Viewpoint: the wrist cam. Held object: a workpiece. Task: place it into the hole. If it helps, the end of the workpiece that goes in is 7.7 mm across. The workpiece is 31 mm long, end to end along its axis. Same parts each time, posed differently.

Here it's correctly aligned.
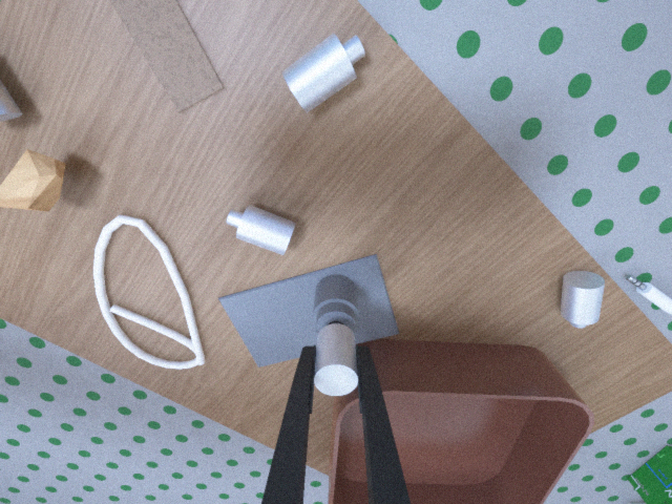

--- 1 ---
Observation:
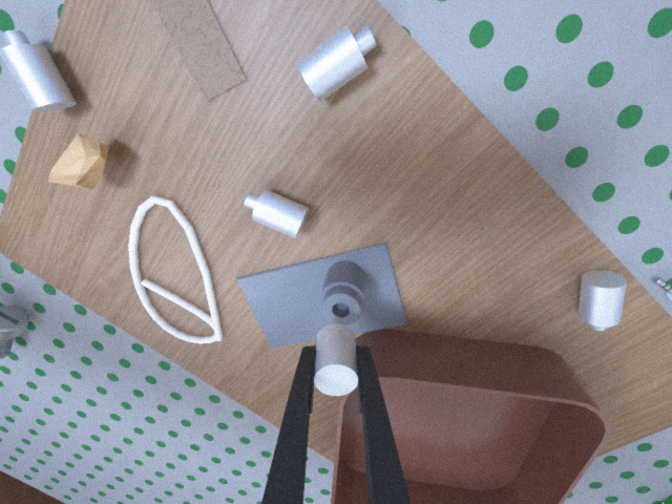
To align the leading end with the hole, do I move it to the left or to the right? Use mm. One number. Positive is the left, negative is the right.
-1

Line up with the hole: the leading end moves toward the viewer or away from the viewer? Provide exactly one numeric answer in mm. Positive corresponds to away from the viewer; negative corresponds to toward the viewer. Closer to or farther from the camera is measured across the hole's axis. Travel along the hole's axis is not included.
-5

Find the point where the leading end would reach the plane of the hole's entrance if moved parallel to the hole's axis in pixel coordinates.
(337, 317)

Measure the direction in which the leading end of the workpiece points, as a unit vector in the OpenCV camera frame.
[0.00, -0.45, 0.90]

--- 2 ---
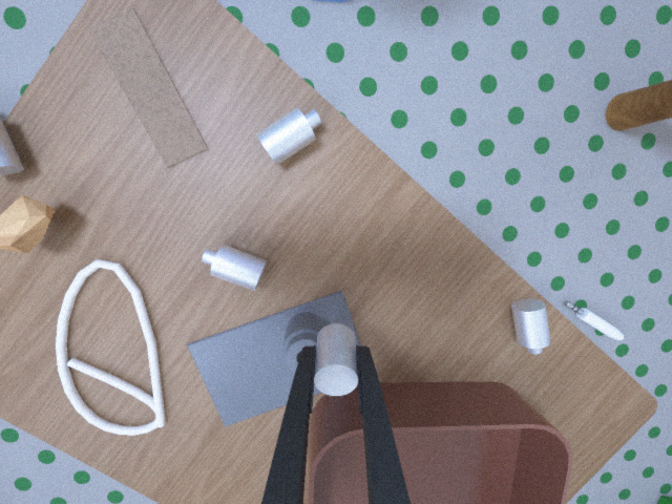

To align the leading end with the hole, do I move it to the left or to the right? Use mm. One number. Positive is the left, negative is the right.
16

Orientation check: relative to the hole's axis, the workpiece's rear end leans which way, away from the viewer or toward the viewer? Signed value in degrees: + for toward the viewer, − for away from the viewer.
-16

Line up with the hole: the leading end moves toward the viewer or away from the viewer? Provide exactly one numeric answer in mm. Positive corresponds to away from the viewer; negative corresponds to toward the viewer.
14

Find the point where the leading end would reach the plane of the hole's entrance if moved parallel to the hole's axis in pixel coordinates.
(335, 327)

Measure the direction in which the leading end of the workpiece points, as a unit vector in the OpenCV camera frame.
[0.00, -0.45, 0.90]

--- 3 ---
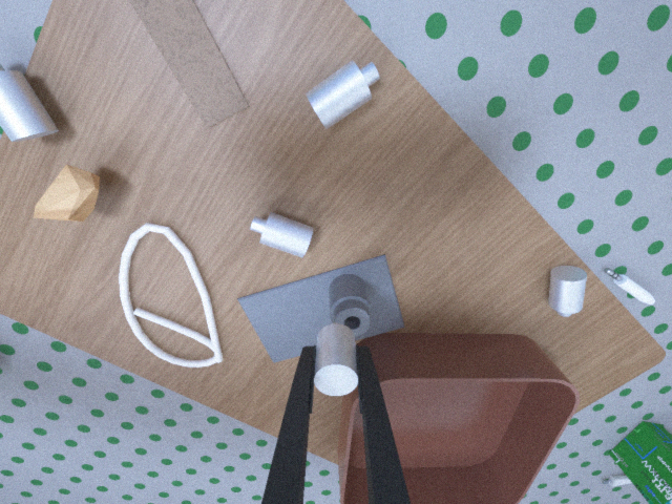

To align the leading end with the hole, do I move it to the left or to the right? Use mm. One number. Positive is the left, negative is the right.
-9

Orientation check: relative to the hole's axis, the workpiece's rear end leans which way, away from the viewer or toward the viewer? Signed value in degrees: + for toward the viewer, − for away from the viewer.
0

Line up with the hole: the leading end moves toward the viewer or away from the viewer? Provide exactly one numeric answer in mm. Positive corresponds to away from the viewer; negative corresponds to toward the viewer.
8

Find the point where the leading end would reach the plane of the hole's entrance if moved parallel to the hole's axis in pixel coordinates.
(334, 312)

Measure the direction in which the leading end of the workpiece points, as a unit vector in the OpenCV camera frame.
[0.00, -0.45, 0.90]

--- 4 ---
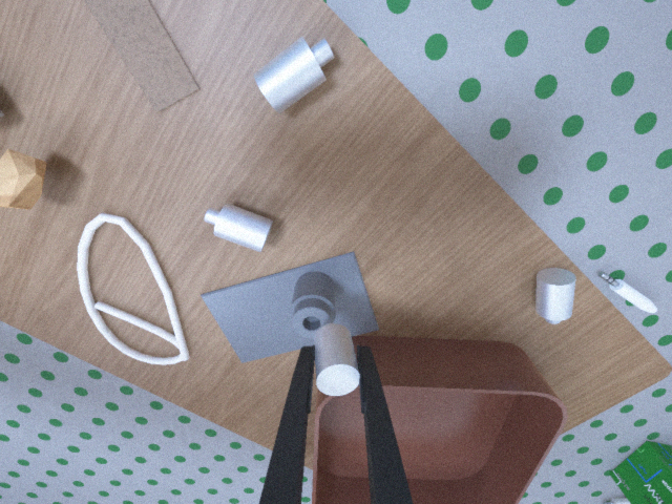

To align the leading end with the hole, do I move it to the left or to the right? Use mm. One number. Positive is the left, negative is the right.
10

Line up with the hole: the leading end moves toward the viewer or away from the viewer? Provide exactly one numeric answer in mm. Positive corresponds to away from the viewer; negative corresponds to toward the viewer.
1

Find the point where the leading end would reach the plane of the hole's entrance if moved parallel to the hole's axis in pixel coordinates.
(331, 323)

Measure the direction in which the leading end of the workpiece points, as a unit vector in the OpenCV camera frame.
[-0.11, -0.44, 0.89]

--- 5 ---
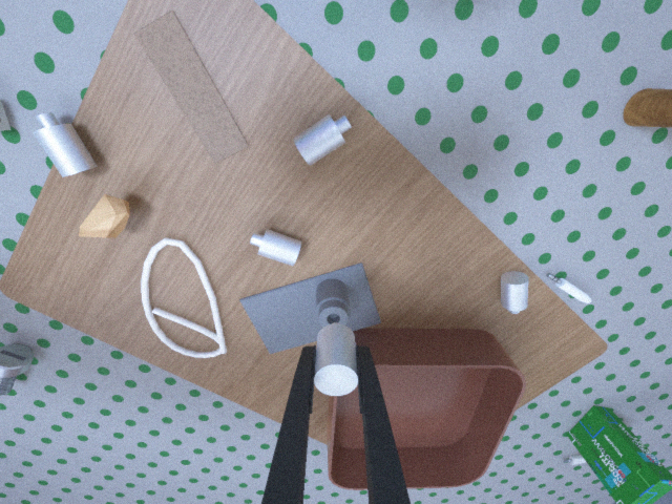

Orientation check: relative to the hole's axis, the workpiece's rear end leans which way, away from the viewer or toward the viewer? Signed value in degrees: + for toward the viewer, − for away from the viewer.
0

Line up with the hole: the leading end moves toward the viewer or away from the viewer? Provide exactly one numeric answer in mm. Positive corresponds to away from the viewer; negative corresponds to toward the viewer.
30

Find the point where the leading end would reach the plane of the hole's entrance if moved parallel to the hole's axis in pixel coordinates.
(332, 280)

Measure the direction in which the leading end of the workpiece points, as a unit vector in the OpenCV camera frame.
[0.00, -0.45, 0.90]
